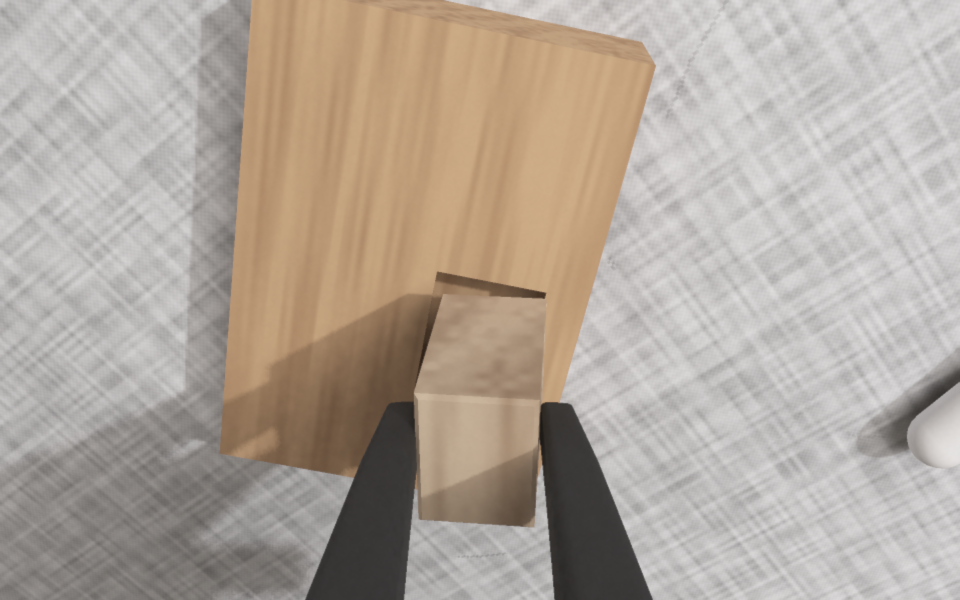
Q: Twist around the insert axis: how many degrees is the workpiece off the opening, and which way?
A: 10.9°, counterclockwise

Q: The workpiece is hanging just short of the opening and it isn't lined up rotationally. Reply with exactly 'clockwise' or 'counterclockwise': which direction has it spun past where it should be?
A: counterclockwise

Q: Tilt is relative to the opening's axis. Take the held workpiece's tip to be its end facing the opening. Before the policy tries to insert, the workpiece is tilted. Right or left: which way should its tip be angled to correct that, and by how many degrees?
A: Left, 3.2 degrees

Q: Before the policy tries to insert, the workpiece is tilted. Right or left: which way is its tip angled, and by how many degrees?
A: Right, 3.2 degrees

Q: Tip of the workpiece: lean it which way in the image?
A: Left

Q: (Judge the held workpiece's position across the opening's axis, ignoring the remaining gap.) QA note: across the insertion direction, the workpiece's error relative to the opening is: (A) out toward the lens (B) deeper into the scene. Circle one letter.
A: A

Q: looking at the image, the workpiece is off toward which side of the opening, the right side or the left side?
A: the right side

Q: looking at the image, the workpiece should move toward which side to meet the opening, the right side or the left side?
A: the left side
